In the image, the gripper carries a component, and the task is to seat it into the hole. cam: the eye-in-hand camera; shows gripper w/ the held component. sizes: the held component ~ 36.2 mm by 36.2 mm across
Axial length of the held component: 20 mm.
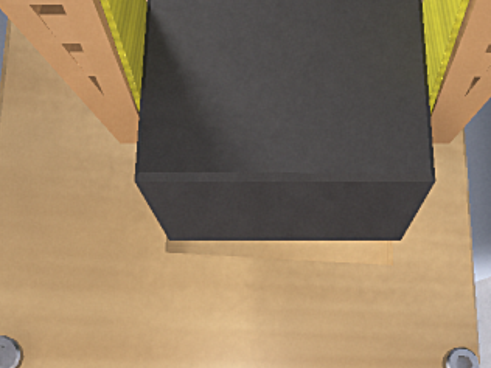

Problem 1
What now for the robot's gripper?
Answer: Tilt the component's tail end 10° to the right, pivoting on its leading end. Shift the component 7 mm away from the viewer. Then guide it straight in.

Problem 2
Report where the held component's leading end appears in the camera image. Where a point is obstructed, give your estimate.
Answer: [285, 139]

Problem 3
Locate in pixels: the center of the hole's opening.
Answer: [284, 152]

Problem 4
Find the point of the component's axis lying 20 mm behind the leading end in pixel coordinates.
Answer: [285, 48]

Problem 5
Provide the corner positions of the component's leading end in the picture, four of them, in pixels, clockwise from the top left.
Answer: [184, 50], [385, 50], [395, 238], [175, 238]

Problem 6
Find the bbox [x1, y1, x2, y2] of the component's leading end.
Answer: [175, 50, 395, 238]

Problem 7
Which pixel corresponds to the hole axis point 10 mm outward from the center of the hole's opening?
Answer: [293, 124]

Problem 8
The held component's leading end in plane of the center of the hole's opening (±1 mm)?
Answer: no

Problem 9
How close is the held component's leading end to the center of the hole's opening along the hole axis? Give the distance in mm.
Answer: 15 mm

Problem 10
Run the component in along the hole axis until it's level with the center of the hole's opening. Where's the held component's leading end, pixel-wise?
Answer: [271, 181]
